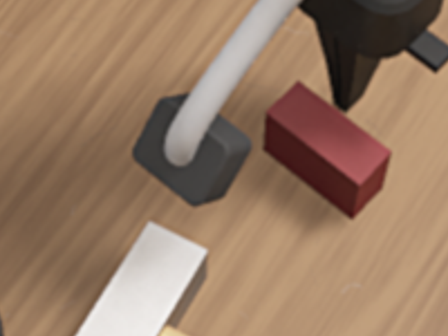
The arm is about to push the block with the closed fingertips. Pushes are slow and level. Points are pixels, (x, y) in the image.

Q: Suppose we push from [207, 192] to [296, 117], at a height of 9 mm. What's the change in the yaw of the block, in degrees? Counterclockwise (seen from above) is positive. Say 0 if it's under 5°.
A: -45
